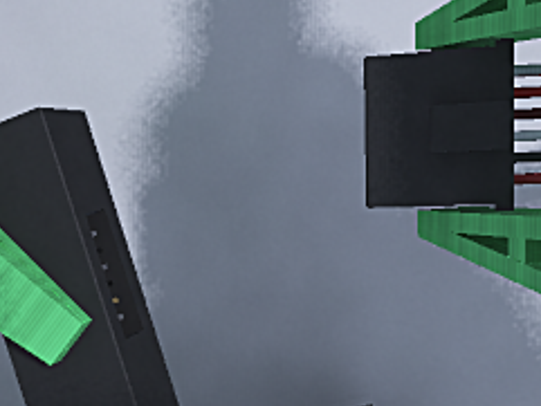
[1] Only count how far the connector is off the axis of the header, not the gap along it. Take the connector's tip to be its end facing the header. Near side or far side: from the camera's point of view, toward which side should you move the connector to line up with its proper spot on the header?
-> Far side
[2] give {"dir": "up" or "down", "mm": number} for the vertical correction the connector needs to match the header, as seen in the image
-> {"dir": "down", "mm": 7.1}
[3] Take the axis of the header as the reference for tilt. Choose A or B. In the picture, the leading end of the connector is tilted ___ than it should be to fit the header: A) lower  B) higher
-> B
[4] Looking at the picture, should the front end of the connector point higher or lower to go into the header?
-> lower
